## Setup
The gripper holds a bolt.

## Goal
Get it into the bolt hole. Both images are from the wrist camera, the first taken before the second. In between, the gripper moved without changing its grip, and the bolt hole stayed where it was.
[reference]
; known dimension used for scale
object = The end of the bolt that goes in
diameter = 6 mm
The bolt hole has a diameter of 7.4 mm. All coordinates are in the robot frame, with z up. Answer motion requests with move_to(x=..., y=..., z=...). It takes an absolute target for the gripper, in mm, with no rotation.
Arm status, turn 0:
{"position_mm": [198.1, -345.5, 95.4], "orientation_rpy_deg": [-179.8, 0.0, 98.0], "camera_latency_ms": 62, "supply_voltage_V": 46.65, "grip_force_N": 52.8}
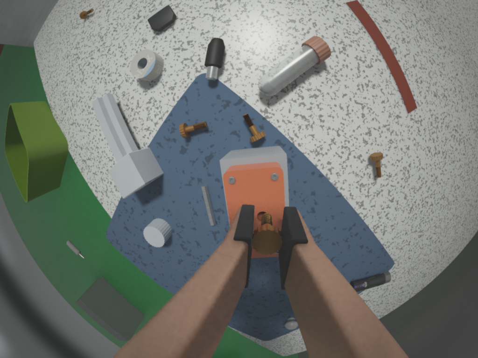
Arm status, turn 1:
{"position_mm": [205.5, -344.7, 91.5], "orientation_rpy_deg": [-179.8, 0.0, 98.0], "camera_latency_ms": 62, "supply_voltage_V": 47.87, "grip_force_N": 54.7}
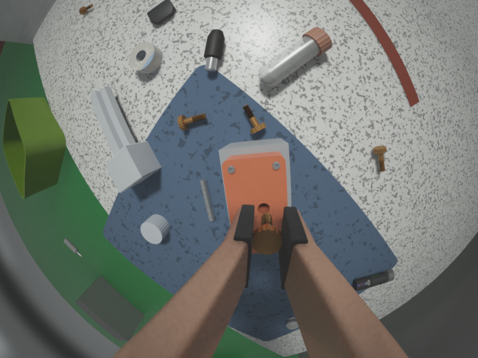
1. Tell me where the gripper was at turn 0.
[198.1, -345.5, 95.4]

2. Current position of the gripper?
[205.5, -344.7, 91.5]

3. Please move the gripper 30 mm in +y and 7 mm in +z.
move_to(x=205.5, y=-314.7, z=98.5)
